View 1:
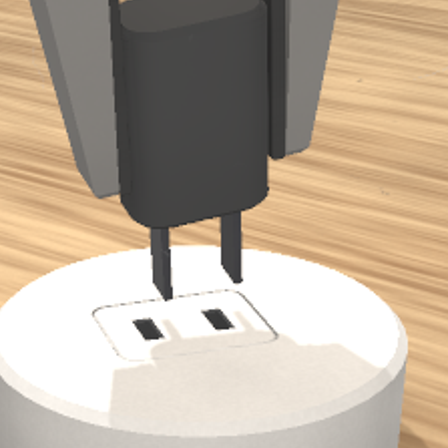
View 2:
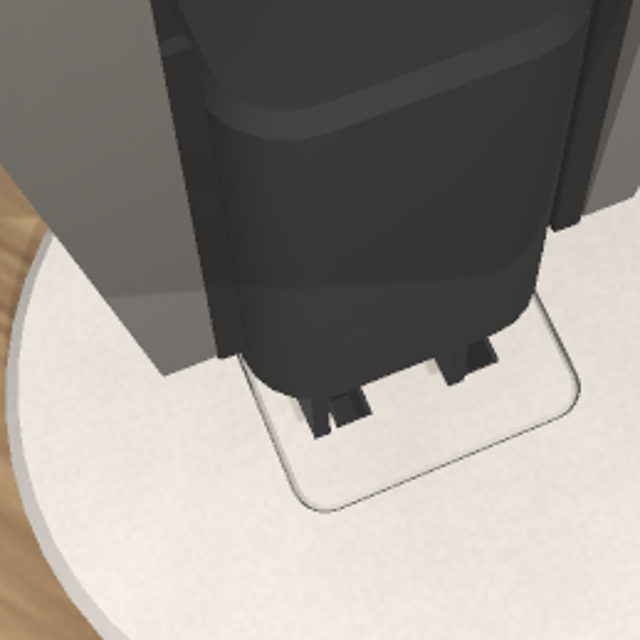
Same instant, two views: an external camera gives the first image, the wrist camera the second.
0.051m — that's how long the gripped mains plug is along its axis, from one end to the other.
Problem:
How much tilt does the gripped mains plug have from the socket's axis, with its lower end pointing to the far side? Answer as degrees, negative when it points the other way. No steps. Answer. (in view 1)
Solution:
8
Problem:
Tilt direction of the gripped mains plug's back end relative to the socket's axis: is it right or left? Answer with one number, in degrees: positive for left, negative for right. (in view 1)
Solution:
3
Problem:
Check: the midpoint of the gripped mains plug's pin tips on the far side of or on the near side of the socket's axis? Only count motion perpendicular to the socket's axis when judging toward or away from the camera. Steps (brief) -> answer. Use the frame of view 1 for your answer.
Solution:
View 1: lower end at (197, 284), socket at (183, 324)
View 2: lower end at (375, 382), socket at (400, 355)
Let g be the gap along the axis, d the offset away from view 1's camera, and s the offset to the right in view 1
s ≈ 2.4 mm
In view 1 it looks 6.9 mm out along the axis: 0.9 g + 0.44 d = 6.9
In view 2 it looks -2.1 mm out along the axis: 0.33 g - 0.94 d + 0.01 s = -2.1
Solving: g = 5.6 mm, d = 4.2 mm
=> Far side
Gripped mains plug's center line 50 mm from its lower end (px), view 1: (185, 9)
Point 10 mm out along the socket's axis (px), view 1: (184, 271)
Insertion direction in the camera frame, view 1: [0.05, 0.86, 0.51]
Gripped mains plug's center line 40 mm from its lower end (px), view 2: (375, 96)
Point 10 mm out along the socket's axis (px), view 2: (397, 317)
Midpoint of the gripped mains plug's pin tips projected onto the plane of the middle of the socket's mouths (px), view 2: (378, 401)
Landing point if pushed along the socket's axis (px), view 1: (196, 313)
